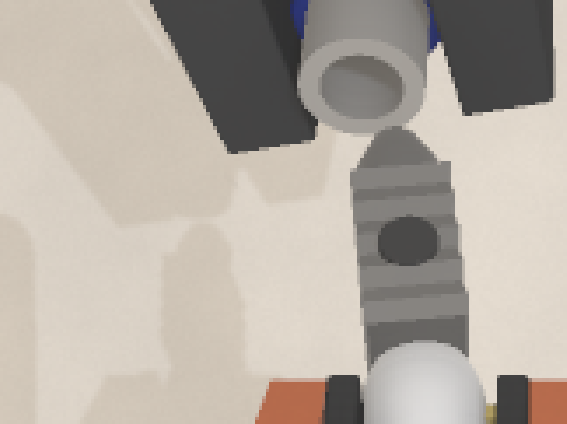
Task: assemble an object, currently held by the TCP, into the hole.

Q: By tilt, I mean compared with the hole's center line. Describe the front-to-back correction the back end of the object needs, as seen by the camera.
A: Leaning toward the camera

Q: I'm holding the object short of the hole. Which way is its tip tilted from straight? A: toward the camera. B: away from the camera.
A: A

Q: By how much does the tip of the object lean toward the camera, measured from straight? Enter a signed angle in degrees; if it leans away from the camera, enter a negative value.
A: 6°

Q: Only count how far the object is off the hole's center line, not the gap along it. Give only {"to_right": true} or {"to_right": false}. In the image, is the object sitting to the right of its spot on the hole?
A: {"to_right": true}

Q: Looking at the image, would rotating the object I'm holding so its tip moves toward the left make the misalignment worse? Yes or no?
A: Yes

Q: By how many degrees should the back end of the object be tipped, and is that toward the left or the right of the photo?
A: 8°, toward the left.
